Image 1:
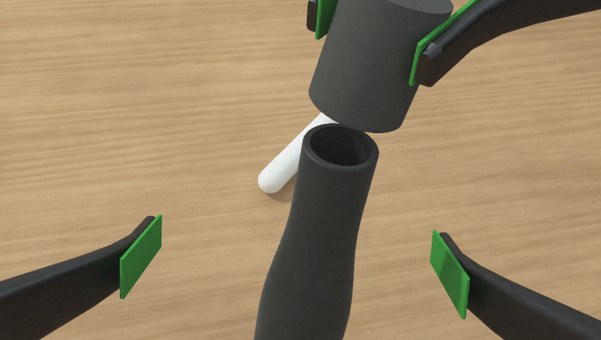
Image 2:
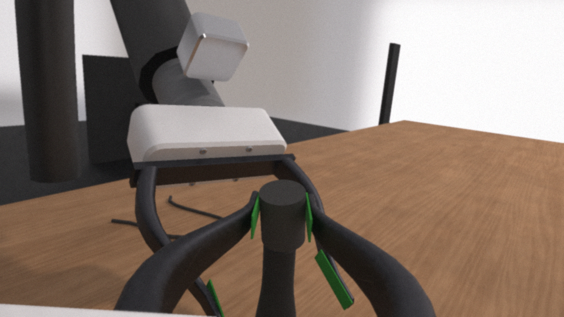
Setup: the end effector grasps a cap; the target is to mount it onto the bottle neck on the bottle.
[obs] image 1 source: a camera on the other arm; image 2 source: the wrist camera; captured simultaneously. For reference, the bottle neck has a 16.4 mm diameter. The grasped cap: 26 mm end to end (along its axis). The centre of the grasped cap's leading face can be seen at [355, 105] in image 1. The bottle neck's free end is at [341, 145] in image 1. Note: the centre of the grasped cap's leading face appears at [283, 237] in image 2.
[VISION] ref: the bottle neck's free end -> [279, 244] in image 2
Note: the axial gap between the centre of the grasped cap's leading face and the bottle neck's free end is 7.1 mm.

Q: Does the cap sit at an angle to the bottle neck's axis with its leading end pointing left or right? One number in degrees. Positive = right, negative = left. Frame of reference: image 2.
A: 4
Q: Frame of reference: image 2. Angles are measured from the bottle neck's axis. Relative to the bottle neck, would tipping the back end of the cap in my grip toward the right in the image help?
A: Yes
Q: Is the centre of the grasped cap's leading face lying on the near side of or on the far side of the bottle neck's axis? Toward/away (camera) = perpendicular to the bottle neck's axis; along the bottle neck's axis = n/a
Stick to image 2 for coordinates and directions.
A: near side
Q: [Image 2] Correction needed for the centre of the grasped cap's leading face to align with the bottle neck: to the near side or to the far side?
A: far side
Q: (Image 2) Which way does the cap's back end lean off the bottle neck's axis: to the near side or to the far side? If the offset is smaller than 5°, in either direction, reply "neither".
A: near side
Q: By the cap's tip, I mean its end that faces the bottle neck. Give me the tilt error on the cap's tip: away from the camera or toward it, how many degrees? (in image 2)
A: Away from the camera, 9°
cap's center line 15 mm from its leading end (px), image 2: [282, 212]
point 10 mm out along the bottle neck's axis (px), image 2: [280, 226]
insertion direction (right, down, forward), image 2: [-0.05, 0.95, 0.32]
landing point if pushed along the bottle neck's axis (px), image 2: [282, 250]
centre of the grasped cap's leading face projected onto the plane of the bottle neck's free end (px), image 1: [349, 132]
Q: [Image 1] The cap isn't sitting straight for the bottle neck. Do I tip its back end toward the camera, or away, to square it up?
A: Toward
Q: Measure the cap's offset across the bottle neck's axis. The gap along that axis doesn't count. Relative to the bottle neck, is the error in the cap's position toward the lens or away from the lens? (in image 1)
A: Away from the lens
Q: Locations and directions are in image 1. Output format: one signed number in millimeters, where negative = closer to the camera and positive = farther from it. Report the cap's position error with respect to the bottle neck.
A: 5.3
